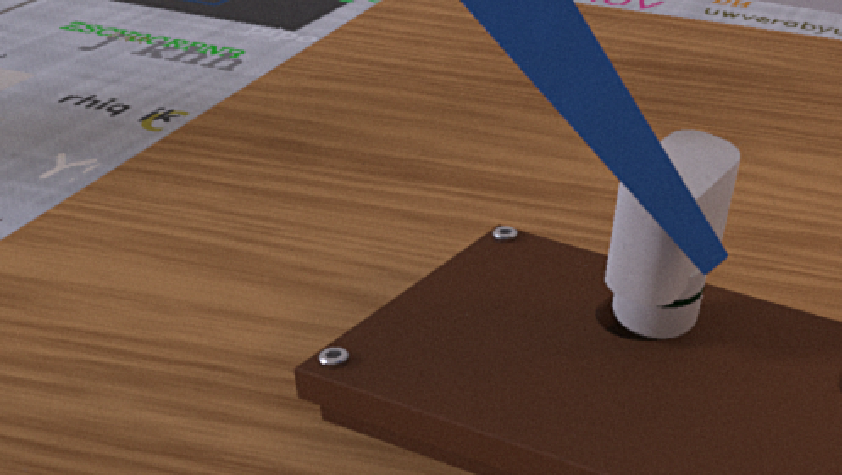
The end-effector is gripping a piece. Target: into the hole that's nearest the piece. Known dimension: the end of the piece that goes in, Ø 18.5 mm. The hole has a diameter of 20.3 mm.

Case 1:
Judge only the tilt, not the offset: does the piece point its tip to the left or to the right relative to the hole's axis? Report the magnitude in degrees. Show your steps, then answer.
Tip at (654, 312)
30 mm back along its center line: (677, 194)
If it were straight, that would be at (658, 186)
The difference has a component of 18.4 px to the right
At about 4.96 px/mm, that's 18.4 / 4.96 = 3.7 mm
Its upper end leans asin(3.7 / 30) = 7° that way, so its tip points to the left
=> left, 7 degrees
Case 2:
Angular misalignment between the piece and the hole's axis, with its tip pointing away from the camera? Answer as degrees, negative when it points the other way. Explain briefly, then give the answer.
If it were straight, the piece would be seen about 59° from end-on
It's seen about 54° from end-on
Its upper end leans 59 - 54 = 5° nearer to the camera, so its tip points further from the camera
=> +5
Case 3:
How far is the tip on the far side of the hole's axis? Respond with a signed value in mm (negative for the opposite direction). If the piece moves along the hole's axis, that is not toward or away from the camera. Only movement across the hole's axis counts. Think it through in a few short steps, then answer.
Tip at (654, 312), hole at (644, 314)
Gap along the axis ≈ 3.6 mm
Pushed straight in, it lands at (654, 327)
Its miss has a component of 12.2 px nearer to the camera
Scale that way ≈ 2.4 px/mm
Offset = 12.2 / 2.4 = 5.1 mm
=> -5.1
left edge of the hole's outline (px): (598, 313)
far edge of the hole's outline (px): (645, 291)
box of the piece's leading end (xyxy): [614, 288, 694, 338]
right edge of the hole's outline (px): (690, 316)
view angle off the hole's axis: 58 degrees
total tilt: 9 degrees
